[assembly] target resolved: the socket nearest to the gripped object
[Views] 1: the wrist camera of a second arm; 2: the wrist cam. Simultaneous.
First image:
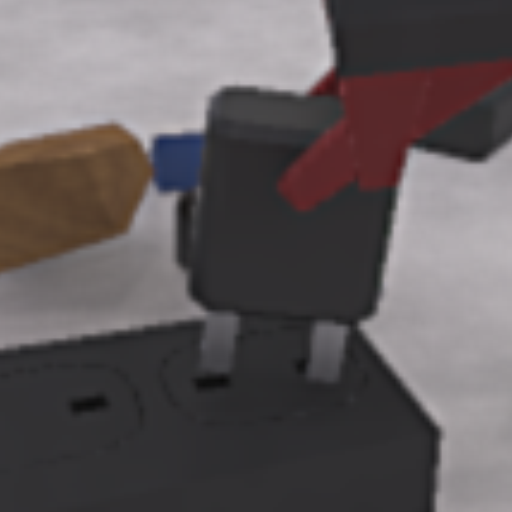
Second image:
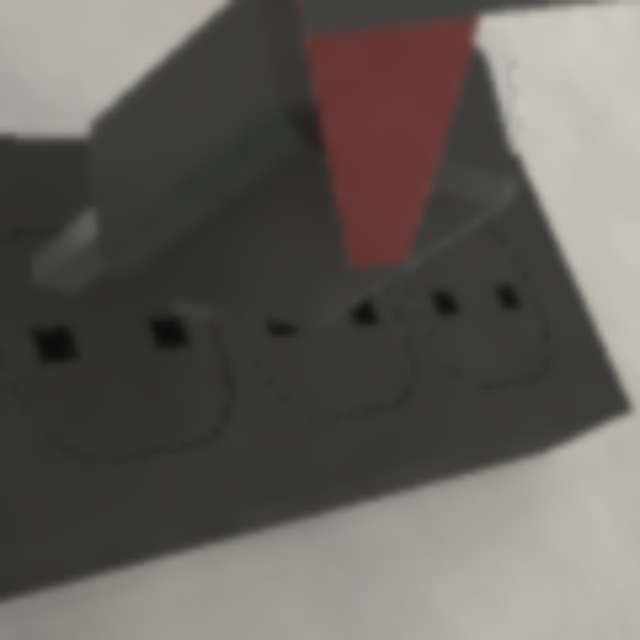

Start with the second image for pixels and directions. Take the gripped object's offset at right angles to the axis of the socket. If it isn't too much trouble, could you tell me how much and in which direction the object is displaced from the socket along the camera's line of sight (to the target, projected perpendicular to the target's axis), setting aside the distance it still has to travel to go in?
2 mm away from the camera
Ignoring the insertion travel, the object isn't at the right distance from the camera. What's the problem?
It's too far from the camera.
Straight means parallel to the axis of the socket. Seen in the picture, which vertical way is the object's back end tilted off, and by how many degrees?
Up, 3.1°
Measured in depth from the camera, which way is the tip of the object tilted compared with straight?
Away from the camera
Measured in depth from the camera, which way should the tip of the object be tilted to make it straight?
Toward the camera
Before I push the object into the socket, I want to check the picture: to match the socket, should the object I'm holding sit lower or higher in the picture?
lower
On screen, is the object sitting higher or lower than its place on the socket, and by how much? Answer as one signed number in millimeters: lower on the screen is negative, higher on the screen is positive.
+5 mm
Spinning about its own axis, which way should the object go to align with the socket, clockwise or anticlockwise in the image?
It should go anticlockwise.
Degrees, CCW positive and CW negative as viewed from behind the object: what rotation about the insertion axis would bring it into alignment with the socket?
17.7°
